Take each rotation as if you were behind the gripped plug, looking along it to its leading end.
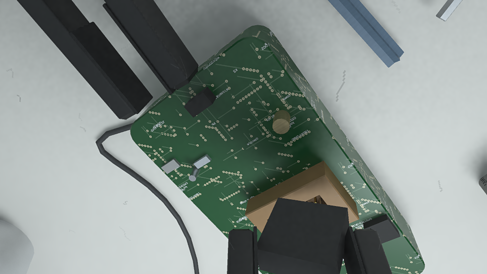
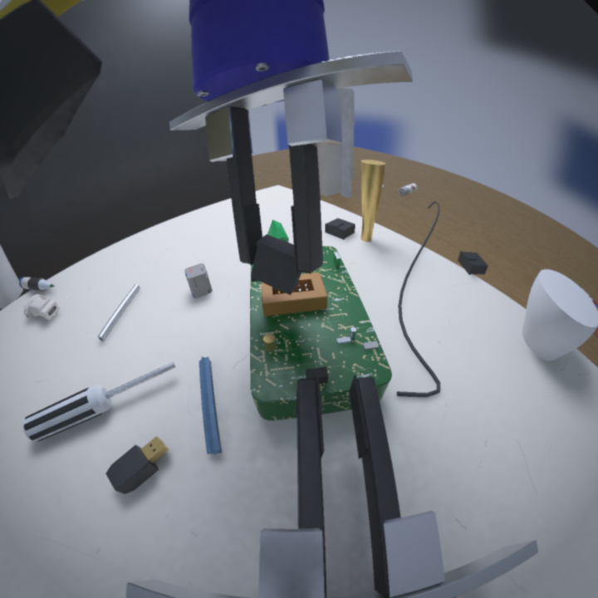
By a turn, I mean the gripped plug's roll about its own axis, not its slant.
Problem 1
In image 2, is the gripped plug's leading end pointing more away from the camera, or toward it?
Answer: away
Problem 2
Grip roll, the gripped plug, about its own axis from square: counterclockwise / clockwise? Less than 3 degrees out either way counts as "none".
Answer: counterclockwise
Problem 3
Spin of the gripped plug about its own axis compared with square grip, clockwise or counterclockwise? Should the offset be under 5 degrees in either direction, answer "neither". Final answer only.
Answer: counterclockwise
